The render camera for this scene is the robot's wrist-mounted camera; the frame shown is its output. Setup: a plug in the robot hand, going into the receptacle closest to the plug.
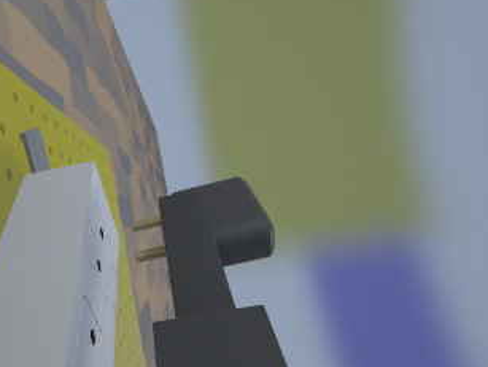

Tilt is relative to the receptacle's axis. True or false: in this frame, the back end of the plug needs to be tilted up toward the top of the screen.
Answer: False

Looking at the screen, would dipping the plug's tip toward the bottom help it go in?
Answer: No

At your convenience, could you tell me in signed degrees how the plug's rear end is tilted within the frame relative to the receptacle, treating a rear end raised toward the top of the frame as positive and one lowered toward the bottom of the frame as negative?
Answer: +4°

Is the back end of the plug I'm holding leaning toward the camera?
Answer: No.

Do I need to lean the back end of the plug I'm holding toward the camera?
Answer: Yes.
